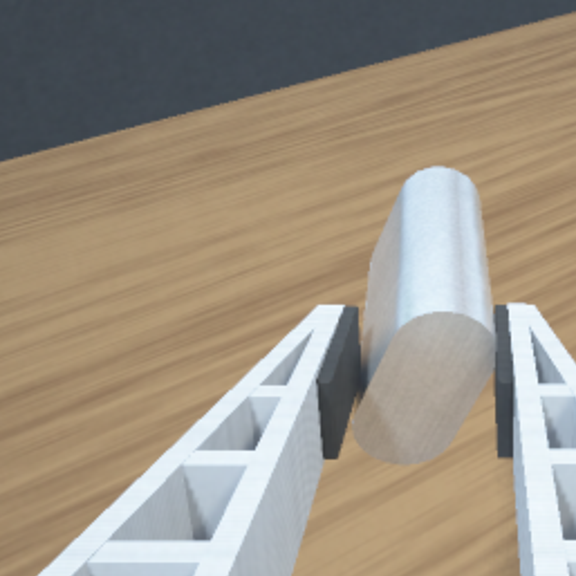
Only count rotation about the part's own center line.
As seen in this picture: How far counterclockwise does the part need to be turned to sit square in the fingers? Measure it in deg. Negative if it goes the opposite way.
25

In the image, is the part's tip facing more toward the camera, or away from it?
away

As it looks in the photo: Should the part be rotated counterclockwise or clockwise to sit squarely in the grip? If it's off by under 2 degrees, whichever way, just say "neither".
counterclockwise

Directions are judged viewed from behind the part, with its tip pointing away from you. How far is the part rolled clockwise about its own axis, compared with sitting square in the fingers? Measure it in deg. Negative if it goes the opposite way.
25

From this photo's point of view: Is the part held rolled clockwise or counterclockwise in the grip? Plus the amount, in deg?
25 degrees clockwise
